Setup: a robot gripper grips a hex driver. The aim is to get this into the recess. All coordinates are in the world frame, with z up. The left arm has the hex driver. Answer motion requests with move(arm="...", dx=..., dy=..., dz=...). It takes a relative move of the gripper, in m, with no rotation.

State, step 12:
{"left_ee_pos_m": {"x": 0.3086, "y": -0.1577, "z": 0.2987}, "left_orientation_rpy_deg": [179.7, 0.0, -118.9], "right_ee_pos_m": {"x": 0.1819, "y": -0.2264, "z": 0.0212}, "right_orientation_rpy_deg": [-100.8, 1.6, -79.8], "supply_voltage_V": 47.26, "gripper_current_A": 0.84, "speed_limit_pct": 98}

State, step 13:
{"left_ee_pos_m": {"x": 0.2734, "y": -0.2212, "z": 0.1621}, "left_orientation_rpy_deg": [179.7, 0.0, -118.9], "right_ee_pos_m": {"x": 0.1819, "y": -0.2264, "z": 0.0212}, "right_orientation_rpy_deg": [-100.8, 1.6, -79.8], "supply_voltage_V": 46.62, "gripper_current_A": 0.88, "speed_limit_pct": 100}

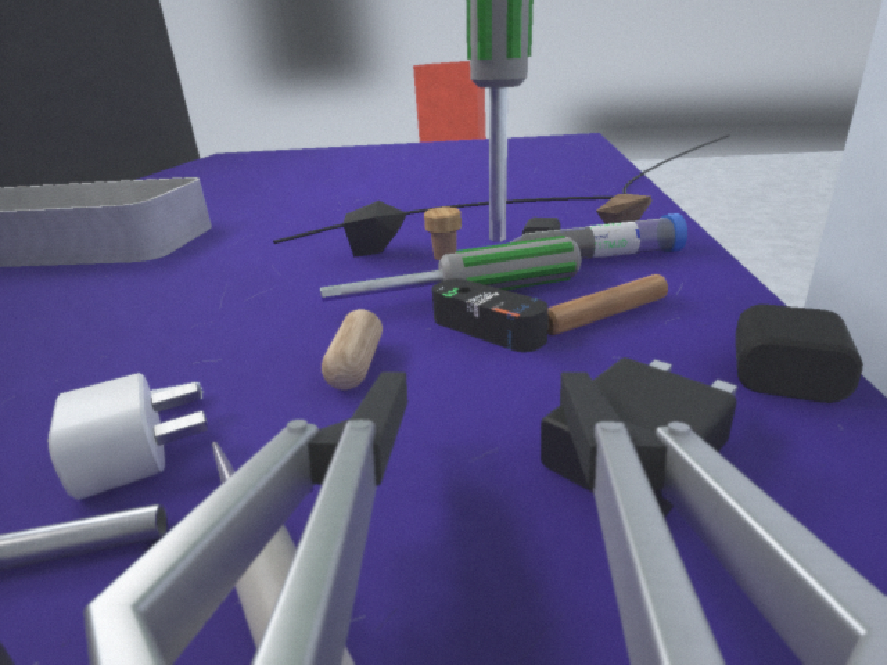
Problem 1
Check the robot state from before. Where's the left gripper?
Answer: {"x": 0.2734, "y": -0.2212, "z": 0.1621}
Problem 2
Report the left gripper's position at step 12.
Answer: {"x": 0.3086, "y": -0.1577, "z": 0.2987}
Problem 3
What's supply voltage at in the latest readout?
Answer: 46.62 V
